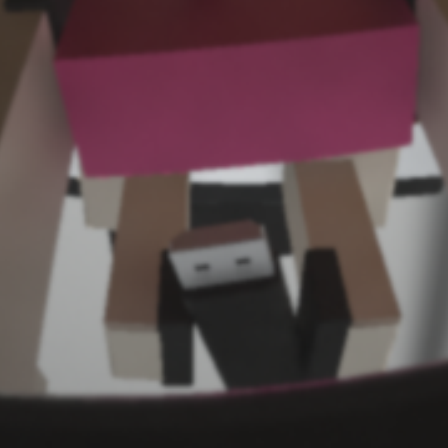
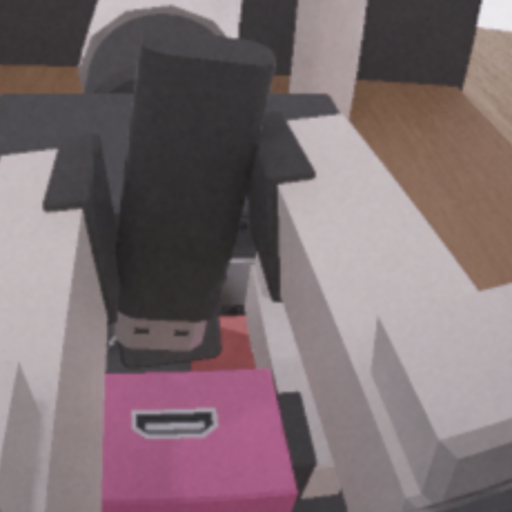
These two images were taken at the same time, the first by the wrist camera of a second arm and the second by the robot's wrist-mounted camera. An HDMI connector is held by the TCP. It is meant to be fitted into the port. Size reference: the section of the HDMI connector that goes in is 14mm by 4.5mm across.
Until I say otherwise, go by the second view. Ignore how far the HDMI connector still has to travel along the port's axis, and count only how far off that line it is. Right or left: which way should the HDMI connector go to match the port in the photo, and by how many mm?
Right, 3 mm
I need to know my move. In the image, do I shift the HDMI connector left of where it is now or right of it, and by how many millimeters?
Right of it, 3 mm
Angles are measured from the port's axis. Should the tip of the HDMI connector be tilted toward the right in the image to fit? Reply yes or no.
yes
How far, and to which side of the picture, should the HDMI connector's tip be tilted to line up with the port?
6.8° to the right
